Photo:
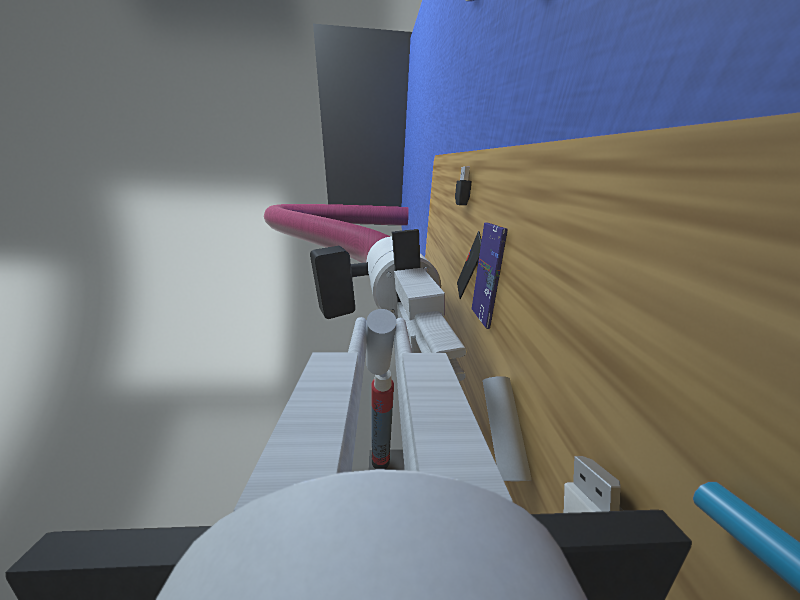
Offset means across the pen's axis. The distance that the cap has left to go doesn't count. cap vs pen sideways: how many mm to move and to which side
3 mm, right
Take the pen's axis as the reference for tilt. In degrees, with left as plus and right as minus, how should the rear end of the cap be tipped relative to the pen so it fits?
+1.8°
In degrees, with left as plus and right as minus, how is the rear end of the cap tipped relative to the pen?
-1.8°
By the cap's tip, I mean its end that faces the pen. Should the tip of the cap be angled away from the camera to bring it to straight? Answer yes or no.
no
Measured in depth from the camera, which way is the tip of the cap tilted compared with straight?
Away from the camera
